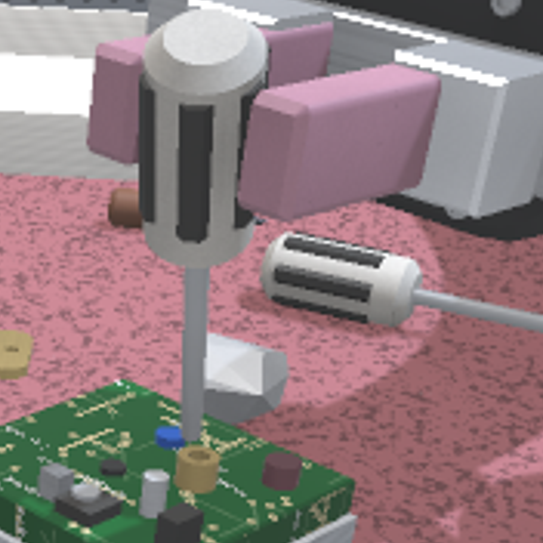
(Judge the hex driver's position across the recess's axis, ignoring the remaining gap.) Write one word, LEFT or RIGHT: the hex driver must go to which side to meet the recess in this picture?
RIGHT
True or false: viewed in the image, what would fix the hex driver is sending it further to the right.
True
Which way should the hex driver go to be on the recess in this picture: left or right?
right
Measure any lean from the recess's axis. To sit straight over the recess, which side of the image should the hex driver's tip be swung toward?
Left
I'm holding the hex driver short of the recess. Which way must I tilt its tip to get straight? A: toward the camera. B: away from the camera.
A
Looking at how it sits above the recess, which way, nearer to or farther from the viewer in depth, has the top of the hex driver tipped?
Toward the viewer
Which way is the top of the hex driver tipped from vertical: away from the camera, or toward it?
toward
